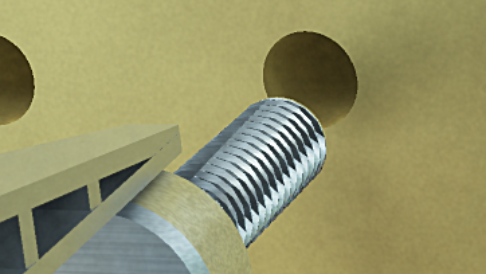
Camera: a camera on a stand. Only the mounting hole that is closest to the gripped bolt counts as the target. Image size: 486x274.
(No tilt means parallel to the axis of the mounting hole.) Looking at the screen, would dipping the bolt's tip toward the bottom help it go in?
Yes

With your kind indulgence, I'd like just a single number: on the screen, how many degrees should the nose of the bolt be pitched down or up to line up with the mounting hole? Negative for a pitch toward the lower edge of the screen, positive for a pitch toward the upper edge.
-4°

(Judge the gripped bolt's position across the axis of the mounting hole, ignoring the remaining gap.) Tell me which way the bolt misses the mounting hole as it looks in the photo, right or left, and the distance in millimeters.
Right, 1.0 millimeters

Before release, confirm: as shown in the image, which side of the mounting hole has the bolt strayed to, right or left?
Right

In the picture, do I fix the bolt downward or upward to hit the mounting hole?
Fix it upward in the picture.

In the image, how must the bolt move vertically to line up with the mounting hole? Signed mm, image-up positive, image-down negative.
+4.4 mm
